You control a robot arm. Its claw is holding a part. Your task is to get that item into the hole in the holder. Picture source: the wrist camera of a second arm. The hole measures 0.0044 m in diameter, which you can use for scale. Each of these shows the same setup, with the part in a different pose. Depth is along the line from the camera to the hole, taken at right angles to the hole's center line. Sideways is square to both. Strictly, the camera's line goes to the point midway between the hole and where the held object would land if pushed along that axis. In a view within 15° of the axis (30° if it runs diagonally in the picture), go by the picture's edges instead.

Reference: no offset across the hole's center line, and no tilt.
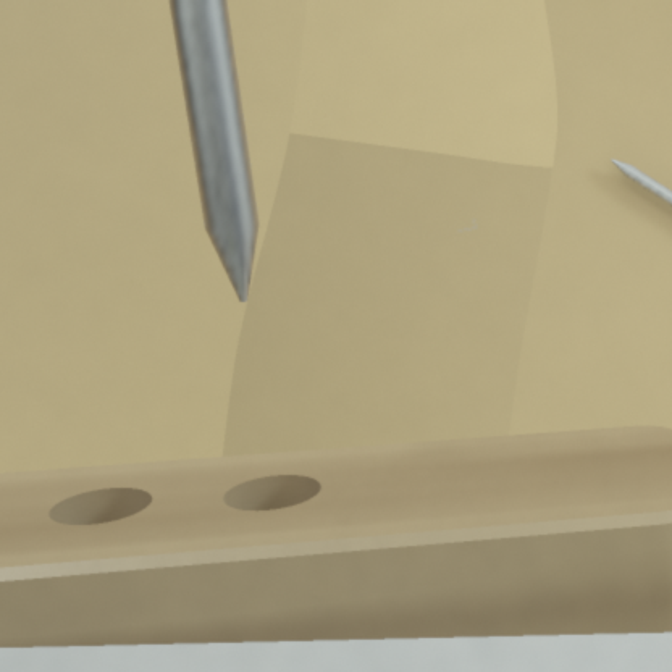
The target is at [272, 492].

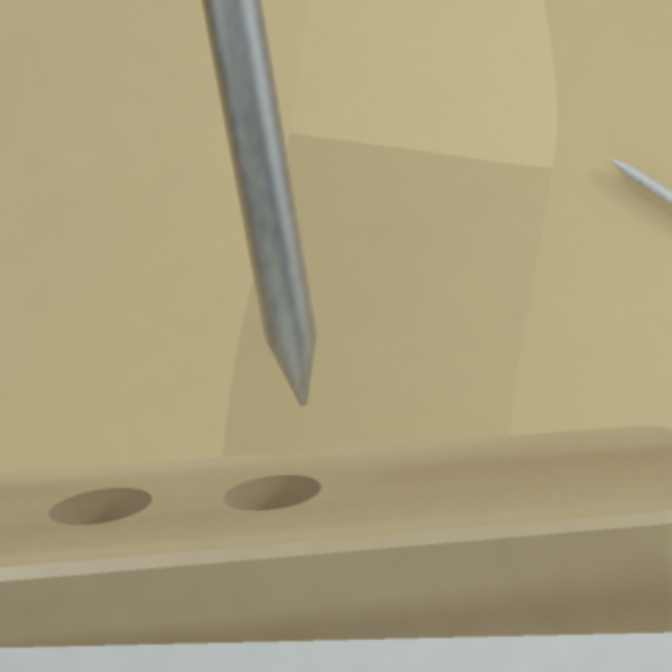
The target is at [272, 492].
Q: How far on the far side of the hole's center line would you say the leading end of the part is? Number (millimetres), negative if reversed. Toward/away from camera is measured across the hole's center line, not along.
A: -1.3
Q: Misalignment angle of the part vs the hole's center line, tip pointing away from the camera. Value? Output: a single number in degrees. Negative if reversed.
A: 6

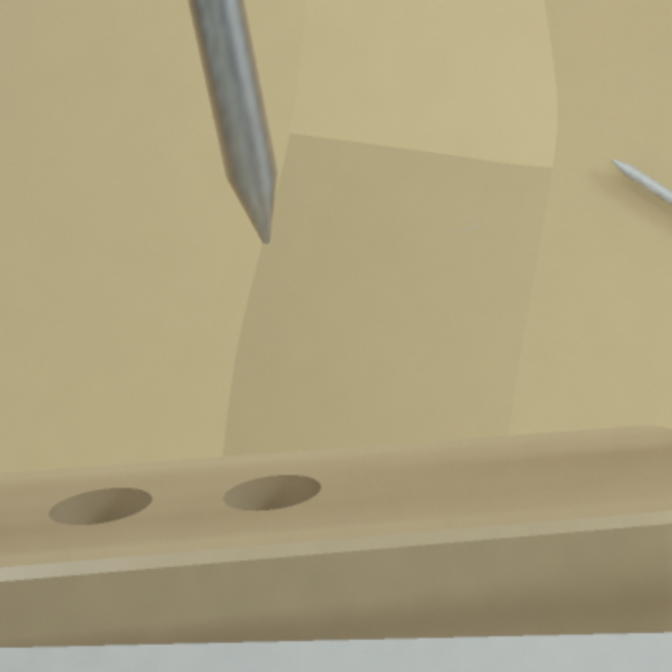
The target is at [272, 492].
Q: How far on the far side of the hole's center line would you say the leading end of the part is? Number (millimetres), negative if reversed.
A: 3.9
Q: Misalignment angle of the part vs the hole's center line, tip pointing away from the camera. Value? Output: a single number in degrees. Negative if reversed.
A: 11

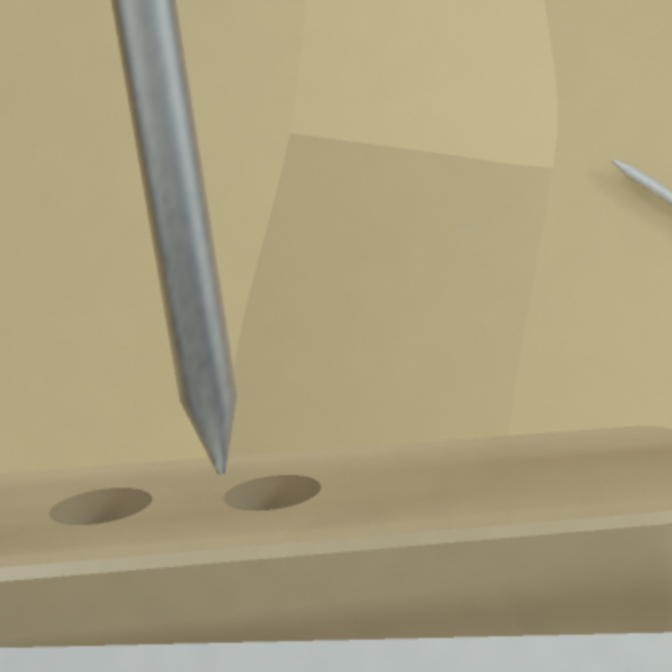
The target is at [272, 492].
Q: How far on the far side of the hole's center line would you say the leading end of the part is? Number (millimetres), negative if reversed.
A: -6.2
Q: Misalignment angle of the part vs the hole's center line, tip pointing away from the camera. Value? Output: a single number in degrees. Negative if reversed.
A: 0

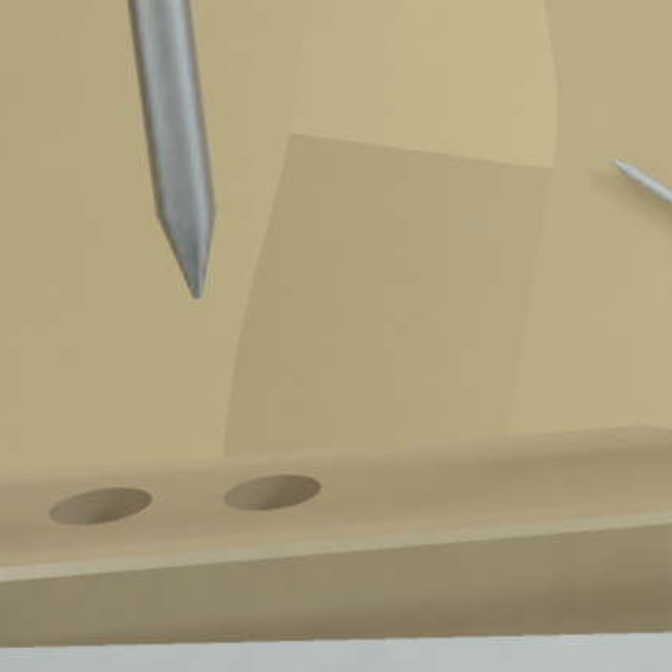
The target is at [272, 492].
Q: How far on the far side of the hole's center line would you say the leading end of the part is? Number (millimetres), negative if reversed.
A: -6.0
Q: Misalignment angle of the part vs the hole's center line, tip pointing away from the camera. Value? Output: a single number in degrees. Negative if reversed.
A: -5

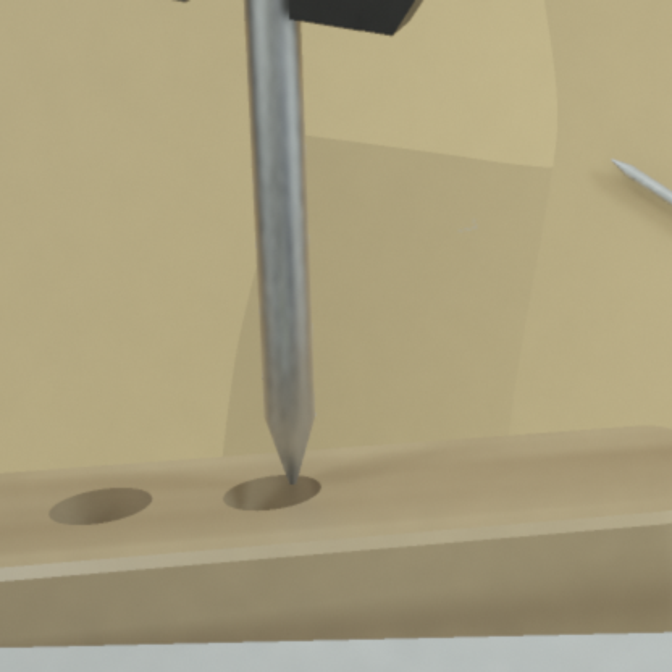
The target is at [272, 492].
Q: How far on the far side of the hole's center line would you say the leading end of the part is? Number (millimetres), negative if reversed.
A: 0.4

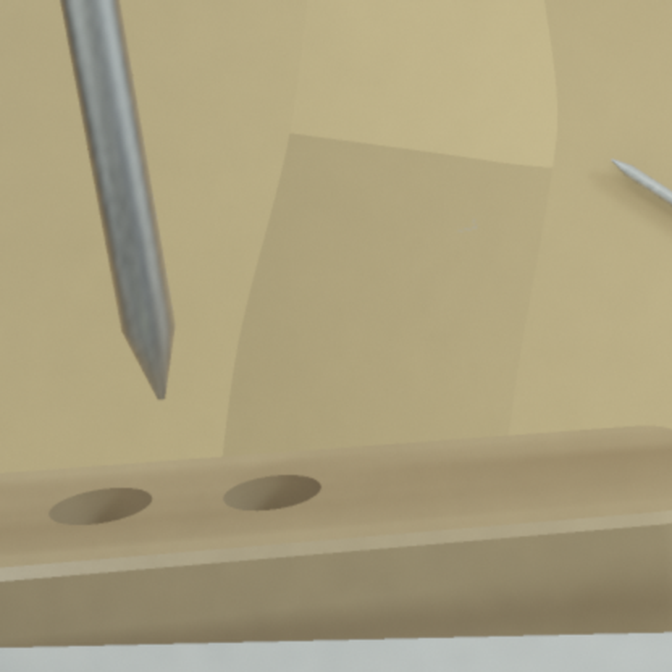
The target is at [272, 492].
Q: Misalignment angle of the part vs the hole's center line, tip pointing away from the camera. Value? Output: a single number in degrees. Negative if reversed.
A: 0

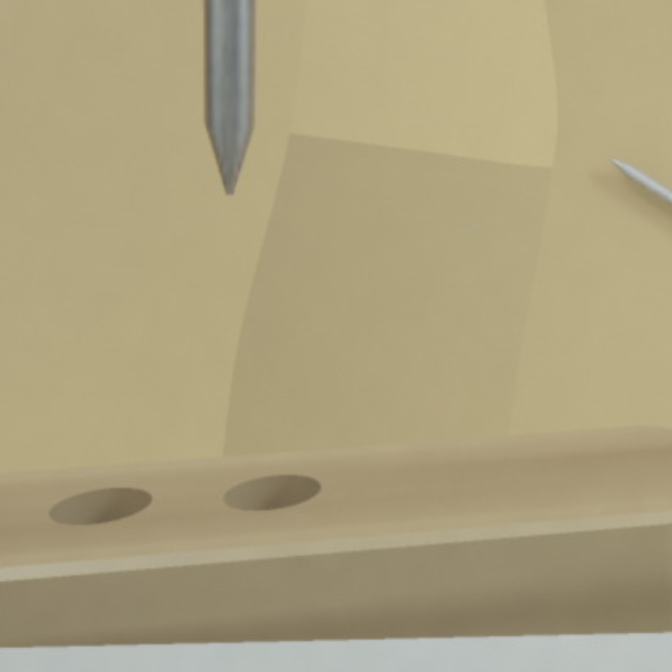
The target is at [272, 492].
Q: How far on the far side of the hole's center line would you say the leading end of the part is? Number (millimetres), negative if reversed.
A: 7.2
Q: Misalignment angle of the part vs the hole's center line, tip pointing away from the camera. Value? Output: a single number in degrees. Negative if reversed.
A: 4
